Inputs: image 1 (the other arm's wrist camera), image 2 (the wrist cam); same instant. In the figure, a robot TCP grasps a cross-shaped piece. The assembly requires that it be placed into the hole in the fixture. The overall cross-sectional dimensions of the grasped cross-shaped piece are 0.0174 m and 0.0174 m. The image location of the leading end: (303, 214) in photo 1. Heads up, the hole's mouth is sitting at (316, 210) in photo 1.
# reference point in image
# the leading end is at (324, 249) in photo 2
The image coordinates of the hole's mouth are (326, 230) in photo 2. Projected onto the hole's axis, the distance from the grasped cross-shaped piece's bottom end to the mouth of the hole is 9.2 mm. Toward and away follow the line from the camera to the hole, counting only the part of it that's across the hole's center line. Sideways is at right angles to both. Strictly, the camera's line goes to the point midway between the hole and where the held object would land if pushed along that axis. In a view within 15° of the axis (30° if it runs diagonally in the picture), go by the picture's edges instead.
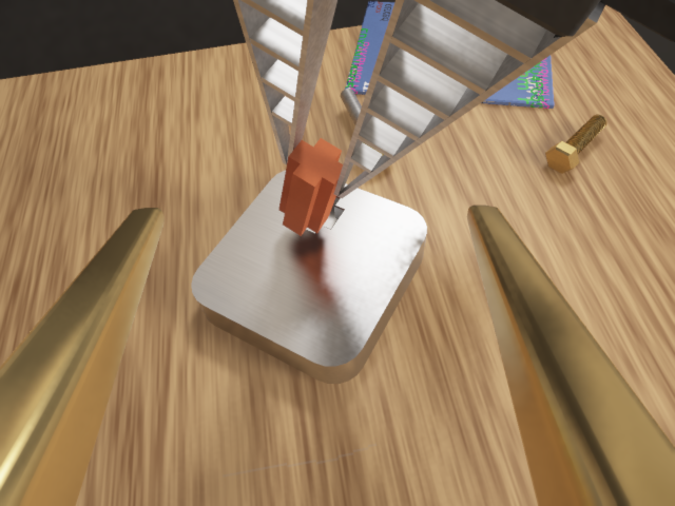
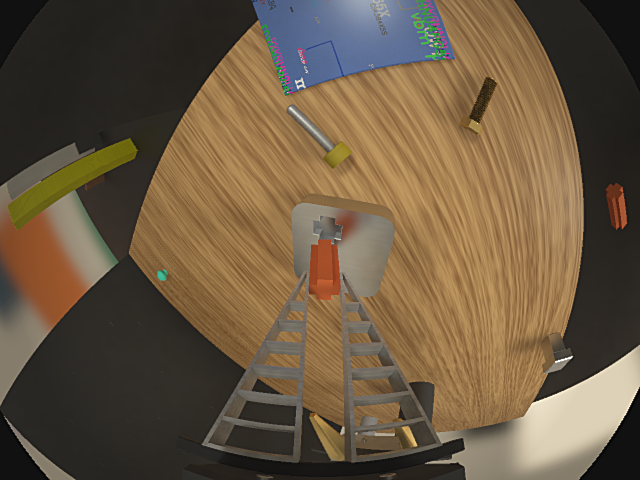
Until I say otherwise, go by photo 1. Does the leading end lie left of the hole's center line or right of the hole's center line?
Left

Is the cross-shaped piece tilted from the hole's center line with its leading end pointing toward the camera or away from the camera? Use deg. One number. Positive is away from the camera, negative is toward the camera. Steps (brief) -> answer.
Leading end at (303, 214)
30 mm back along its center line: (315, 171)
If it were straight, that would be at (293, 158)
The difference has a component of 13.2 px toward the camera
At about 2.15 px/mm, that's 13.2 / 2.15 = 6.1 mm
Its rear end leans asin(6.1 / 30) = 12° that way, so its leading end points away from the camera
Answer: 12

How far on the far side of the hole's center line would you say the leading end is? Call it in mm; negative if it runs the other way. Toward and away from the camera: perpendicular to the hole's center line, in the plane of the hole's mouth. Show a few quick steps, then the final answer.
Photo 1: leading end at (303, 214), hole at (316, 210)
Photo 2: leading end at (324, 249), hole at (326, 230)
Let g be the gap along the axis, d the offset away from photo 1's camera, and s the offset to the right in photo 1
s ≈ -5.2 mm
In photo 1 it looks -0.8 mm out along the axis: 0.64 g + 0.77 d + 0.01 s = -0.8
In photo 2 it looks 12.5 mm out along the axis: 0.58 g - 0.42 d - 0.7 s = 12.5
Solving: g = 9.1 mm, d = -8.5 mm
Answer: -8.5
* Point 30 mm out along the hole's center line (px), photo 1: (308, 157)
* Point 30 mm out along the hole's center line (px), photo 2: (312, 256)
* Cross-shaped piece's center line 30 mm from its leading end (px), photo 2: (324, 283)
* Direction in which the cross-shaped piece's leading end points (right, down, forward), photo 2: [0.03, -0.60, 0.80]
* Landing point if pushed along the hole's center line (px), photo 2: (327, 242)
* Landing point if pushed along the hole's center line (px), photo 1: (306, 228)

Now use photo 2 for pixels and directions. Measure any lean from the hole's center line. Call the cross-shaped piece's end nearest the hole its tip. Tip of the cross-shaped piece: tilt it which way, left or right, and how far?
17° to the right
